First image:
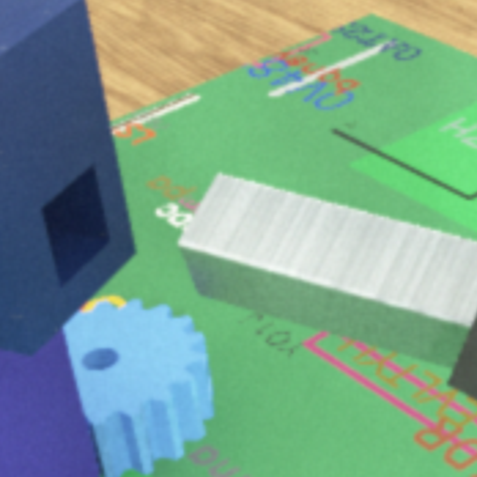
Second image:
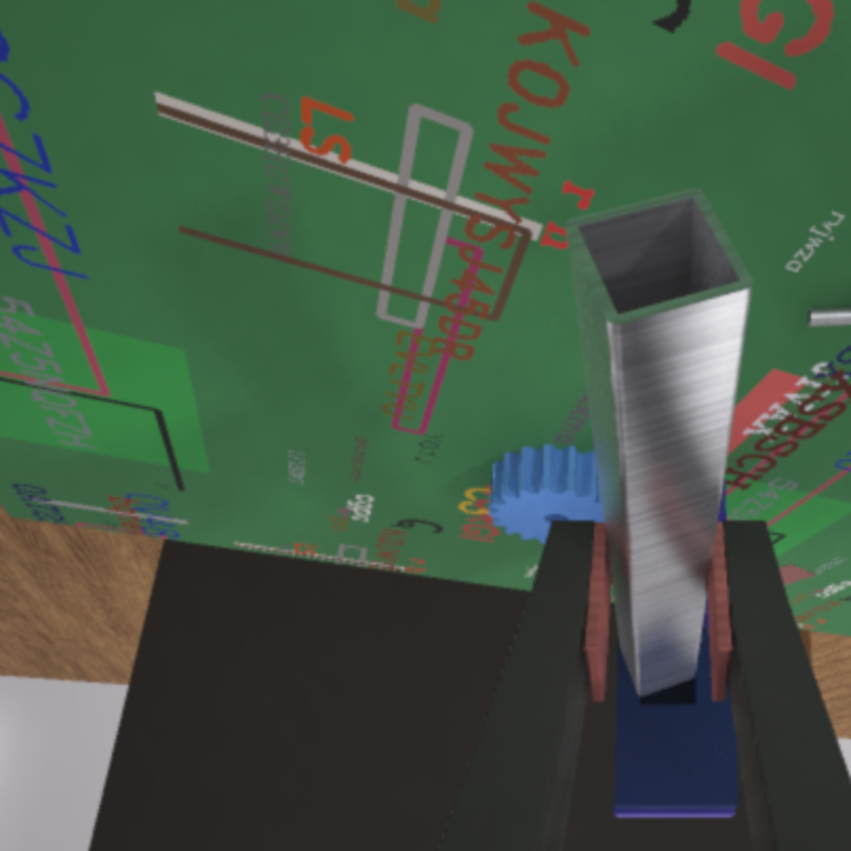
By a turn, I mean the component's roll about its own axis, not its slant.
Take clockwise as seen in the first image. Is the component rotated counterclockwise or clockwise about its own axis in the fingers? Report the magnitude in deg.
Counterclockwise, 20°
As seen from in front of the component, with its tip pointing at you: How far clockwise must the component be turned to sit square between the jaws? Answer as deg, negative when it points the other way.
-20
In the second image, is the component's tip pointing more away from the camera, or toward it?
Away
